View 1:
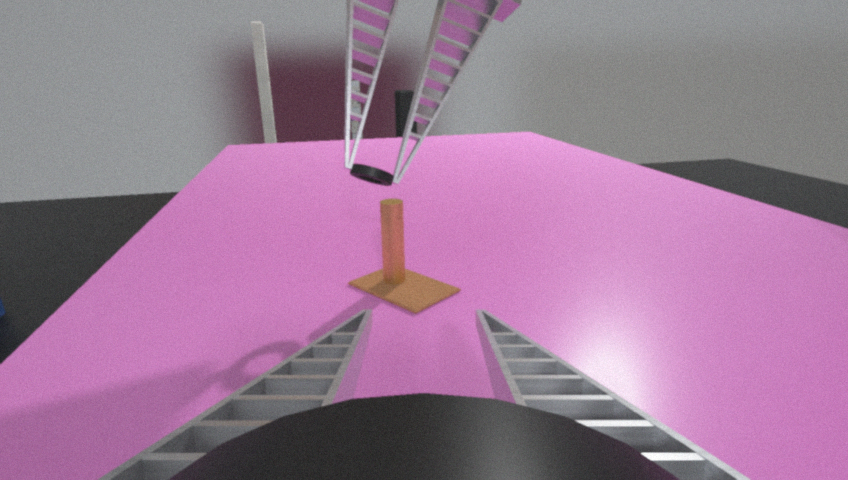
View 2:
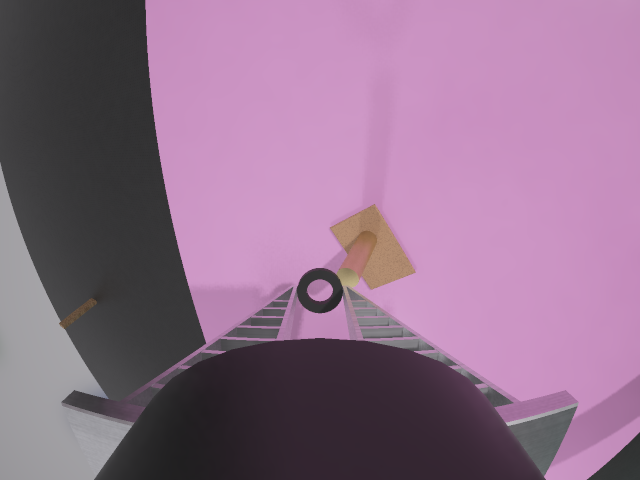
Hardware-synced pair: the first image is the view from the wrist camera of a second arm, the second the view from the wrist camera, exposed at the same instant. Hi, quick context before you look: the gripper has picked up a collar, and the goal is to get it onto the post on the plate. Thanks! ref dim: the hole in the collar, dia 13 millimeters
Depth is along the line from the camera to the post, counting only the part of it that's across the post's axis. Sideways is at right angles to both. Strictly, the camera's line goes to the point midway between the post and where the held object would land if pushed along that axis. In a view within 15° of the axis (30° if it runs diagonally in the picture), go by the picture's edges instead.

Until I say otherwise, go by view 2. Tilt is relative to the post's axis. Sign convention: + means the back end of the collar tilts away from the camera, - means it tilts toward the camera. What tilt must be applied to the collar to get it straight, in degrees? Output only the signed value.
+26
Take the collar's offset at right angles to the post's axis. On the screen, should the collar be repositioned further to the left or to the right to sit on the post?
It should be repositioned further to the right.
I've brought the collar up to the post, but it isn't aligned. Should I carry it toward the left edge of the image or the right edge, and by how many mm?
The right edge, 9.3 mm
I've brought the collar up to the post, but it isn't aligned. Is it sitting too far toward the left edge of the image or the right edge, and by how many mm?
The left edge, 9.3 mm
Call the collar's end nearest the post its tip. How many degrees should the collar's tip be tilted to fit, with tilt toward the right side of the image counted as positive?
11°
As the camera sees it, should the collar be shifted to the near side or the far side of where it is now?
the near side
